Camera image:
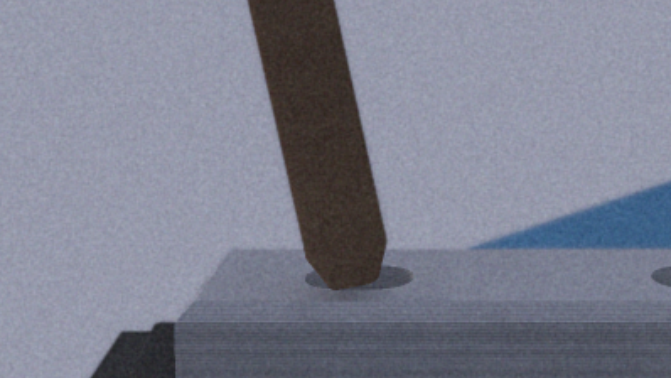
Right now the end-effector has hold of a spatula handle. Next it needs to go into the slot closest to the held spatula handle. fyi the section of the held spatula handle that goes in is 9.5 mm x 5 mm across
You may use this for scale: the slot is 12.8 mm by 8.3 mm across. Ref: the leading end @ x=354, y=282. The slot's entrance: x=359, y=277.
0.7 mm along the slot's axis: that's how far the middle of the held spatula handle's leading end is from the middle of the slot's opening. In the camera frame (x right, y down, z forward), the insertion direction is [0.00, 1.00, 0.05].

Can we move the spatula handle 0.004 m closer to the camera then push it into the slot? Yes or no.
No. That move goes the wrong way. Swing the spatula handle's rear end 12° right, pivoting on its leading end. Move the spatula handle 0.004 m farther from the camera. Then slide it straight in.
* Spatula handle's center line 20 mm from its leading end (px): x=316, y=113
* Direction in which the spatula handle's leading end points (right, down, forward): [0.20, 0.97, 0.10]
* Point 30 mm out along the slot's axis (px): x=358, y=21
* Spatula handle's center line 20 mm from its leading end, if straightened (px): x=353, y=107
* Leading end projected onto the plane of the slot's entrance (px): x=354, y=288
